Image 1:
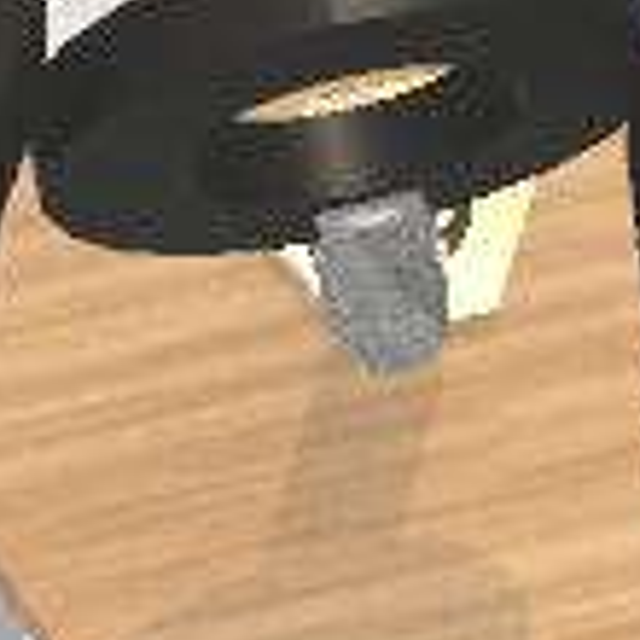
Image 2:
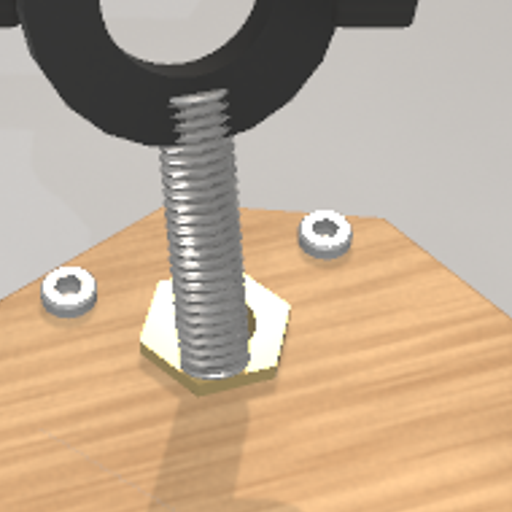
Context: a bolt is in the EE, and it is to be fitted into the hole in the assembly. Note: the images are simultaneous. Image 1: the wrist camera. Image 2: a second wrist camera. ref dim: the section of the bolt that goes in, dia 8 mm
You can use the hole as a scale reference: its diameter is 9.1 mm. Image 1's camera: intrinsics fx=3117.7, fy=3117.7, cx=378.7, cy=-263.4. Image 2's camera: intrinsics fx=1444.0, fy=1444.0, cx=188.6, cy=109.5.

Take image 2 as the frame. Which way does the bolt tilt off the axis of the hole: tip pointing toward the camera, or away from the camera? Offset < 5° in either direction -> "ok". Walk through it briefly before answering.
Tip at (215, 362)
30 mm back along its center line: (192, 101)
If it were straight, that would be at (220, 161)
The difference has a component of 76.2 px away from the camera
At about 6.9 px/mm, that's 76.2 / 6.9 = 11.0 mm
Its rear end leans asin(11.0 / 30) = 22° that way, so its tip points toward the camera
Answer: Toward
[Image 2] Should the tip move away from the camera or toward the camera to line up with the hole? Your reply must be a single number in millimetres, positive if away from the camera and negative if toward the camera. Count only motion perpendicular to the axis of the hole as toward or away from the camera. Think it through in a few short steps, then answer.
Tip at (215, 362), hole at (215, 322)
Gap along the axis ≈ 1.5 mm
Pushed straight in, it lands at (215, 371)
Its miss has a component of 48.7 px toward the camera
Scale that way ≈ 7.11 px/mm
Offset = 48.7 / 7.11 = 6.8 mm
Answer: 6.8
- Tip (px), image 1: (391, 315)
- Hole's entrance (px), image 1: (401, 205)
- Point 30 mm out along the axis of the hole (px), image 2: (220, 124)
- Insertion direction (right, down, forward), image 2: [0.00, 0.75, 0.66]
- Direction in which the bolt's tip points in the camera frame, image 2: [0.08, 0.94, 0.34]
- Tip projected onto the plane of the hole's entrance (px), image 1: (391, 312)
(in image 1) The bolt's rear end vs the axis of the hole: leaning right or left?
Left
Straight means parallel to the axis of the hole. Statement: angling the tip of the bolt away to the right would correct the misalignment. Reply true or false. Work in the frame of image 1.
false
